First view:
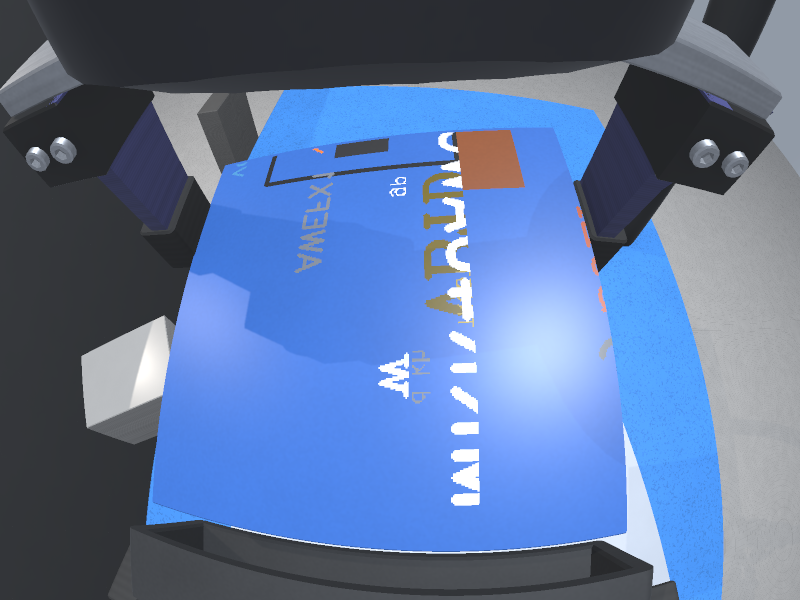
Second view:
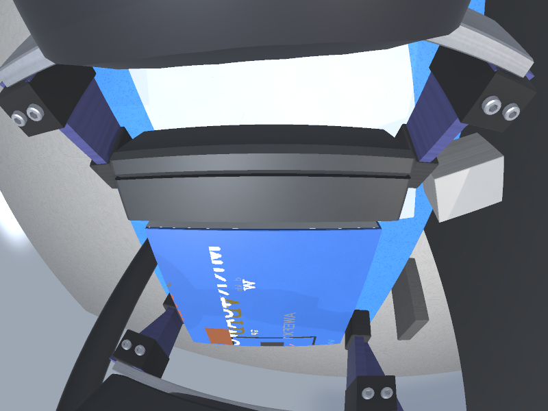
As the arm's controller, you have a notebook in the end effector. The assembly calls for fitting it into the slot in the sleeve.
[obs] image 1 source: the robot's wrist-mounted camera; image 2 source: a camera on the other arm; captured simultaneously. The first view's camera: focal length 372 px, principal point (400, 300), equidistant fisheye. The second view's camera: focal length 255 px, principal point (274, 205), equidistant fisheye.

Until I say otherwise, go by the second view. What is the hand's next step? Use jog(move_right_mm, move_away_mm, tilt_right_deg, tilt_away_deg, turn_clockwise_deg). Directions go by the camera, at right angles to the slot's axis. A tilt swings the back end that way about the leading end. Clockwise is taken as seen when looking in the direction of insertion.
jog(0.0, 0.5, 0, 0, 0)
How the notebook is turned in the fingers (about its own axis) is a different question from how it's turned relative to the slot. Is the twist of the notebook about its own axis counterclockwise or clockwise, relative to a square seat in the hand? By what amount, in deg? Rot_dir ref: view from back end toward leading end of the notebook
10° clockwise
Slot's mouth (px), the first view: (367, 567)
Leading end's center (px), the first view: (367, 536)
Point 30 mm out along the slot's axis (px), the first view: (371, 408)
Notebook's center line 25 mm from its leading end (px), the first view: (371, 402)
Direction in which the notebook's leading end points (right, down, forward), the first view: [-0.02, 0.91, -0.41]
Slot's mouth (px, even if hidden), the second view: (261, 200)
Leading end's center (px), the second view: (261, 215)
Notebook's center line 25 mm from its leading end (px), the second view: (263, 264)
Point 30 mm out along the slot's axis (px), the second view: (263, 262)
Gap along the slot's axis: 6.1 mm
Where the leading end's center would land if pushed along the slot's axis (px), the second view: (261, 201)
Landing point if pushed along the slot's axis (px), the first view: (367, 567)
